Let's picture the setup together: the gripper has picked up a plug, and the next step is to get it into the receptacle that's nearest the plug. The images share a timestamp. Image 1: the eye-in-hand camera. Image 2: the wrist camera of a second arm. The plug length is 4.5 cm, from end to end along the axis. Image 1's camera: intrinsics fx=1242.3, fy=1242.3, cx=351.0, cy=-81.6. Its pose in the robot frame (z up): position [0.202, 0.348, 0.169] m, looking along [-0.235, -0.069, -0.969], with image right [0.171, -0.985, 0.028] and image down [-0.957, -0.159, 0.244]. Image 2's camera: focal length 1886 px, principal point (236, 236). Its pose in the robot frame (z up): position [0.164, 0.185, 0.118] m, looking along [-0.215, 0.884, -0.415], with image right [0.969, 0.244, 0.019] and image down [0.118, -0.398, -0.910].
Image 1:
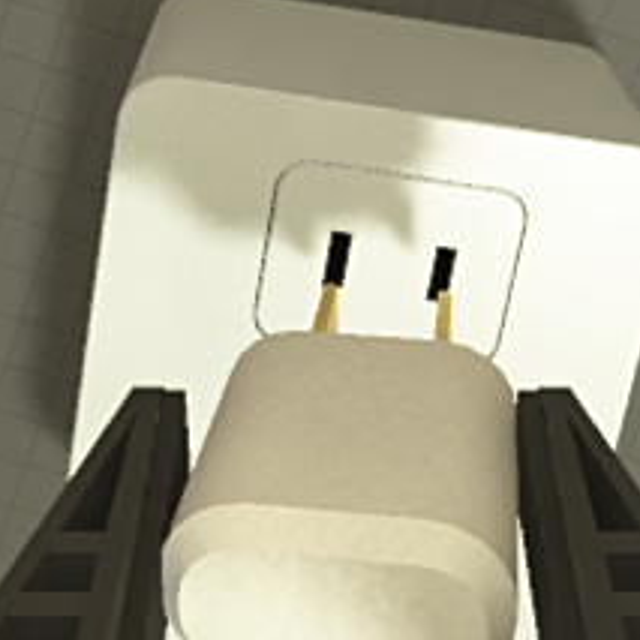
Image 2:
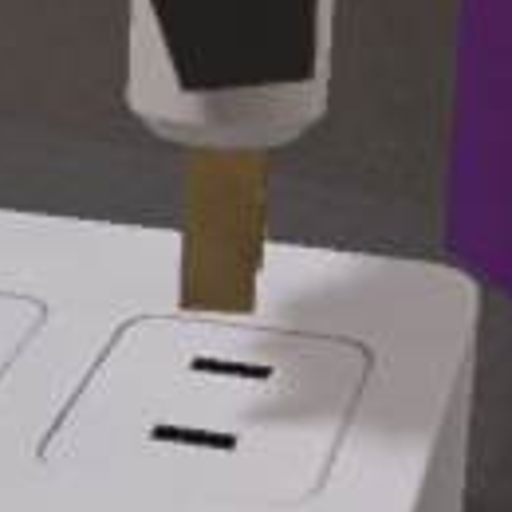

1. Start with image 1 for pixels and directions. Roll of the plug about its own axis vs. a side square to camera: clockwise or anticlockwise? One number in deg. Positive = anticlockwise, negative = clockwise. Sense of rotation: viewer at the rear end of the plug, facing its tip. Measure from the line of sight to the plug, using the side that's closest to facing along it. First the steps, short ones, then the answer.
Across its tip, its midline runs from (325, 307) to (452, 316)
Square to the camera, that would run from (326, 298) to (451, 325)
So it's rolled about 9° anticlockwise
So: 9
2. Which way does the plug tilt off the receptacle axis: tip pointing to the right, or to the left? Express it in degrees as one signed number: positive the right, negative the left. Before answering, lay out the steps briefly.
Tip at (388, 312)
30 mm back along its center line: (354, 493)
If it were straight, that would be at (407, 500)
The difference has a component of 52.4 px to the left
At about 11.4 px/mm, that's 52.4 / 11.4 = 4.6 mm
Its rear end leans asin(4.6 / 30) = 9° that way, so its tip points to the right
So: 9
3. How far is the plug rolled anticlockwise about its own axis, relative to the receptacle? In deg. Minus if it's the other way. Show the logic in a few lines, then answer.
Across its tip, its midline runs from (325, 307) to (452, 316)
Matched to the receptacle, that would run from (326, 298) to (451, 326)
So it's rolled about 10° anticlockwise
So: 10
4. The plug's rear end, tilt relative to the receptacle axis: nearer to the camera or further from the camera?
Nearer
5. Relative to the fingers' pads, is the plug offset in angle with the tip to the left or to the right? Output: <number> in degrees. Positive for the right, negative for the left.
7
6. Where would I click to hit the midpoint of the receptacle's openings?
(389, 267)
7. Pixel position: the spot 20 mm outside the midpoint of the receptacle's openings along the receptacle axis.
(400, 366)
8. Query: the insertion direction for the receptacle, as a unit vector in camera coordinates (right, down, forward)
[-0.03, -0.24, 0.97]
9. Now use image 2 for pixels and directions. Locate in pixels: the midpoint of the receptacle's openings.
(213, 401)
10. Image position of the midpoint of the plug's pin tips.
(222, 290)
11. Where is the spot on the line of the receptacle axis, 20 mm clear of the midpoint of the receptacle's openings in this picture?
(216, 193)
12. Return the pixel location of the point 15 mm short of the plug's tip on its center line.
(230, 119)
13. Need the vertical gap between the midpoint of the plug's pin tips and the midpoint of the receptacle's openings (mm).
10.6 mm
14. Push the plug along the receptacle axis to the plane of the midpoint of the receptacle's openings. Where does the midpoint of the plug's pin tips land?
(220, 397)
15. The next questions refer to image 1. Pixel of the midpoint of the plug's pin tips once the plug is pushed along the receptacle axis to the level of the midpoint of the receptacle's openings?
(383, 263)
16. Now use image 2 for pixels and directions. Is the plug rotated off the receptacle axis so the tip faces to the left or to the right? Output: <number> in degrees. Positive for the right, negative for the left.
-2
